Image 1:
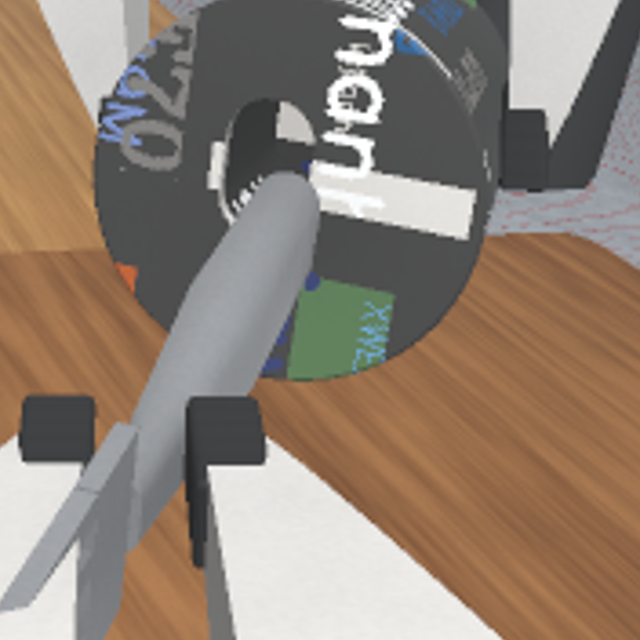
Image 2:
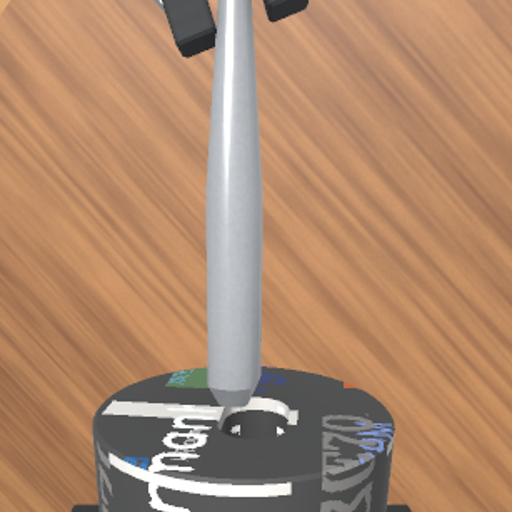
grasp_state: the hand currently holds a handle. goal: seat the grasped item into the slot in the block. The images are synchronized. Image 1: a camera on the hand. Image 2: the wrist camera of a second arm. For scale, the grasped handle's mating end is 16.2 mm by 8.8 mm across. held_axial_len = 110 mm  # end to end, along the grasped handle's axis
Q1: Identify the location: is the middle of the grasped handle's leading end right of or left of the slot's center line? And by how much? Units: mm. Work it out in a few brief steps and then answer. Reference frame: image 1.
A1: Leading end at (289, 219), slot at (265, 169)
Gap along the axis ≈ 0.6 mm
Pushed straight in, it lands at (290, 218)
Its miss has a component of 25.8 px right
Scale that way ≈ 7.4 px/mm
Offset = 25.8 / 7.4 = 3.5 mm
=> 3.5 mm right

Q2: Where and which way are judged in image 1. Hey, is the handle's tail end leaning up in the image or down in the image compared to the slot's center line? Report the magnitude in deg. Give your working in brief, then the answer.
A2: Leading end at (289, 219)
50 mm back along its center line: (187, 397)
If it were straight, that would be at (184, 350)
The difference has a component of 47.2 px down in the image
At about 9.41 px/mm, that's 47.2 / 9.41 = 5.0 mm
Its tail end leans asin(5.0 / 50) = 6° that way, so its leading end points up in the image
=> 6° down

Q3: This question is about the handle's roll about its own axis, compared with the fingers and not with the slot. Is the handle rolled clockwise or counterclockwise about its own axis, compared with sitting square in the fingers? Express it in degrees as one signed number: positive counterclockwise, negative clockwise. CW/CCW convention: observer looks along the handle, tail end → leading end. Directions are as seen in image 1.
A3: -4

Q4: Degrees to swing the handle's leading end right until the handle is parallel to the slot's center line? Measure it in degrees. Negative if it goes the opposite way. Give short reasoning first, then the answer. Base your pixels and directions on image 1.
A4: Leading end at (289, 219)
50 mm back along its center line: (187, 397)
If it were straight, that would be at (184, 350)
The difference has a component of 2.8 px right
At about 9.73 px/mm, that's 2.8 / 9.73 = 0.3 mm
Its tail end leans asin(0.3 / 50) = 0° that way
=> 0

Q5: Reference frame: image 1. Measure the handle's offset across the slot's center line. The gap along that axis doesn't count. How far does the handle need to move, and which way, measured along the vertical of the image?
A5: 6.4 mm toward the top
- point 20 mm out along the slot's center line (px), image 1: (228, 207)
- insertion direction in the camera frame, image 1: [0.30, -0.23, 0.93]
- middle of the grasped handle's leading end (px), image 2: (235, 400)
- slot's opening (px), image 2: (254, 416)
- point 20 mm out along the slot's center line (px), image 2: (256, 304)
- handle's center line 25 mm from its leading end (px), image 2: (235, 262)
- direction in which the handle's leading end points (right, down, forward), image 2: [0.01, 0.96, 0.27]
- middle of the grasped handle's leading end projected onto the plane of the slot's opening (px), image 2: (235, 403)

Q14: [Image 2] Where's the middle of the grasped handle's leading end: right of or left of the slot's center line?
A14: left

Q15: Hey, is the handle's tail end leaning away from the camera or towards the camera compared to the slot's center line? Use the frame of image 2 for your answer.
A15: away

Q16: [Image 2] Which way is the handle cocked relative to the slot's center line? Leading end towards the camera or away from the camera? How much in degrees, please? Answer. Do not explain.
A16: 6° towards
